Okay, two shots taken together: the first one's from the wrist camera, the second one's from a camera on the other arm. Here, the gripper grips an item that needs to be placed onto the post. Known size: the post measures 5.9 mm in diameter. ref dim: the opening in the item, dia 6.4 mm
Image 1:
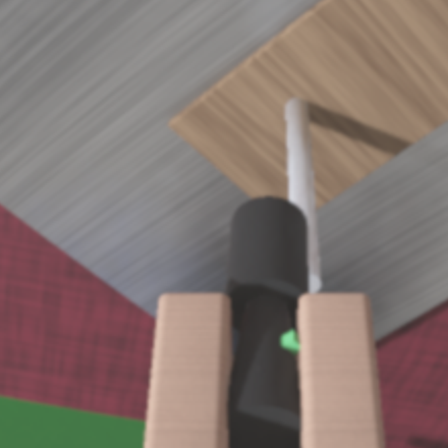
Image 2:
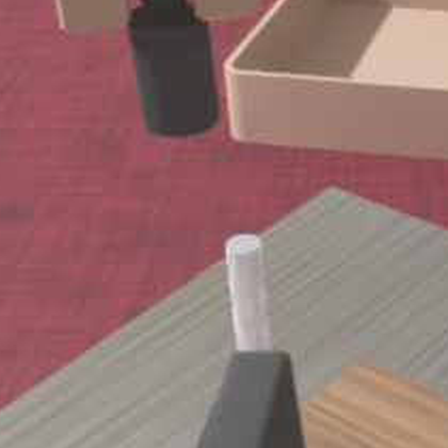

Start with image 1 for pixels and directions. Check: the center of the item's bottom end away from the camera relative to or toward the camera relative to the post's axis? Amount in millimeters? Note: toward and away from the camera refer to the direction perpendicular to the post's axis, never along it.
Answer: Toward, 26.0 mm
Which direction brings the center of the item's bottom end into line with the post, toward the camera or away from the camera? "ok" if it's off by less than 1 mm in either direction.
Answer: Away
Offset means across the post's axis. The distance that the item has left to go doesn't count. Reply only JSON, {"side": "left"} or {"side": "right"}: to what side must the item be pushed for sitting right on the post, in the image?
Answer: {"side": "right"}
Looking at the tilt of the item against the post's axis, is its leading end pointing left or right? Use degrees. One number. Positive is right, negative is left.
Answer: 1
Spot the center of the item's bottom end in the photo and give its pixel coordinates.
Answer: (269, 225)
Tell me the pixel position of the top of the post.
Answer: (306, 284)
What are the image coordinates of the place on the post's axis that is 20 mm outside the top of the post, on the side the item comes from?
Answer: (310, 356)
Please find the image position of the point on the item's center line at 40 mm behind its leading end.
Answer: (263, 401)
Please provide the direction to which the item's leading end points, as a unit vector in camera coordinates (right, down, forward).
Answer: [0.02, -0.66, 0.75]
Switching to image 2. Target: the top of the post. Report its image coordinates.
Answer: (243, 243)
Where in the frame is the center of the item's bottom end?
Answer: (182, 120)
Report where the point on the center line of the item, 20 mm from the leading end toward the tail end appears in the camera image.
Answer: (167, 20)
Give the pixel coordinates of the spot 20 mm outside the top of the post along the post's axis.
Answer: (232, 141)
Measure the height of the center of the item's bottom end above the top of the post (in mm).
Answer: 11.7 mm
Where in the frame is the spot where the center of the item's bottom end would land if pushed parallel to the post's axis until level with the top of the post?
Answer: (189, 174)
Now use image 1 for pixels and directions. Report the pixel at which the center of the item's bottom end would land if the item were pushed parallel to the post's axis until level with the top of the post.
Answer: (269, 185)
